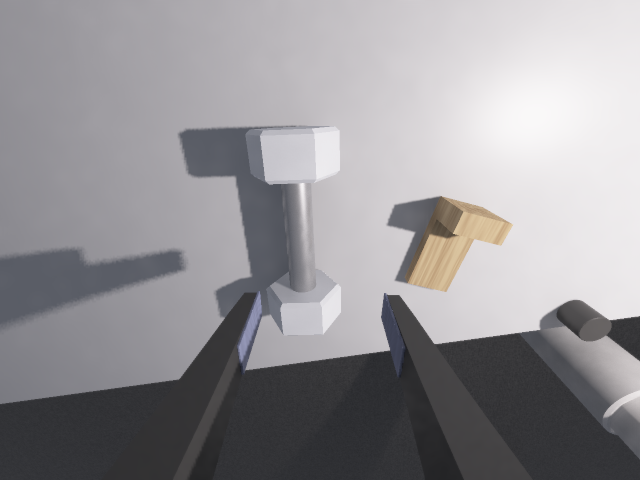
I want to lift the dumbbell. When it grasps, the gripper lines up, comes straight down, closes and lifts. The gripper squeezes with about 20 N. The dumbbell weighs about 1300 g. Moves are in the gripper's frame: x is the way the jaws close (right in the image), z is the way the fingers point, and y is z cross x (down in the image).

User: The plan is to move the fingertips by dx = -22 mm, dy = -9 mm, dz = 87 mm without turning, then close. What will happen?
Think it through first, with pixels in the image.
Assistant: Open fingertips: (255, 227) and (335, 228)
Their height above the table: 40 mm
Way in: clear.
The fingers overlap it by 2 mm from their tips.
They meet a corner or a slope.
That's too steep for friction to hold.
Answer: It slips out of the fingers as they lift.
